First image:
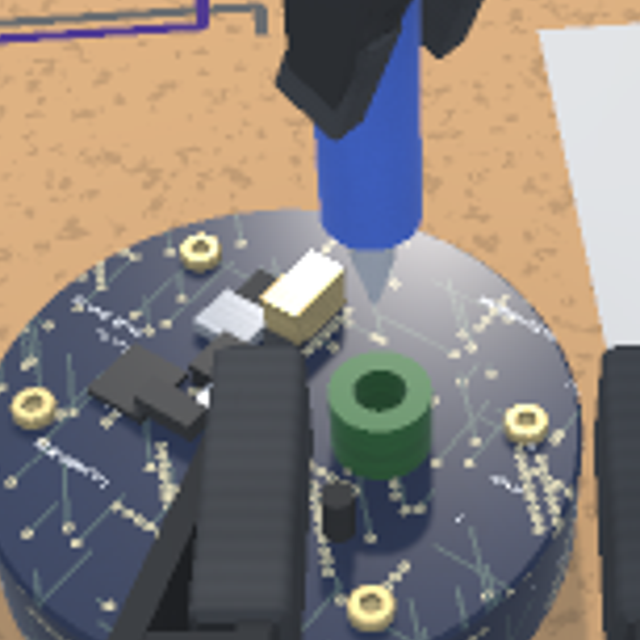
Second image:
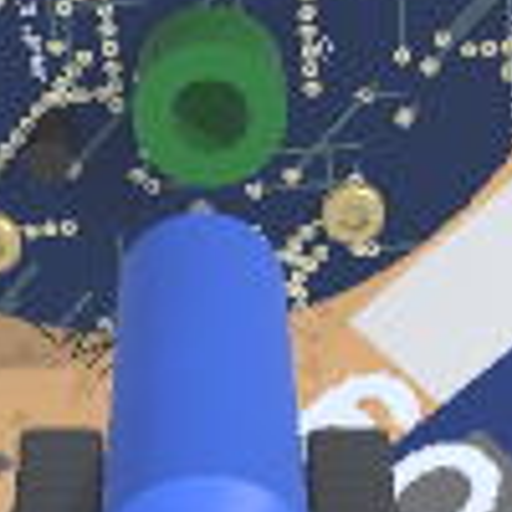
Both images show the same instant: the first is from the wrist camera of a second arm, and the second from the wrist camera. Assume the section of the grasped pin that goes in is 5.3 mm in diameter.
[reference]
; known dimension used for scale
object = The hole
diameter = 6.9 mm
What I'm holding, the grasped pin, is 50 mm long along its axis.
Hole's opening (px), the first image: [379, 390]
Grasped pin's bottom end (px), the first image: [374, 302]
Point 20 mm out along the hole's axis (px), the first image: [376, 281]
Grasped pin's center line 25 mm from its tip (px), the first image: [368, 146]
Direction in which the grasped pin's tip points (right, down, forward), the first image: [0.00, 0.68, 0.73]
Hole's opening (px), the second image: [210, 116]
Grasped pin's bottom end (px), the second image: [201, 203]
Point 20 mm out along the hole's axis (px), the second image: [210, 215]
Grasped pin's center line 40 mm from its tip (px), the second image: [204, 484]
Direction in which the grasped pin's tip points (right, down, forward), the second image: [-0.01, -0.51, 0.86]
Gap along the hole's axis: 17.2 mm
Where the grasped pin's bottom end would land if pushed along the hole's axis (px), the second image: [201, 119]
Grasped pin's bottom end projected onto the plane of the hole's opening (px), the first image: [378, 395]
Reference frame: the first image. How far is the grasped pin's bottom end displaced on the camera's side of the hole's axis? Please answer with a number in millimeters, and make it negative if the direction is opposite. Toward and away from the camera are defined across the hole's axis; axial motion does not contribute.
0.8
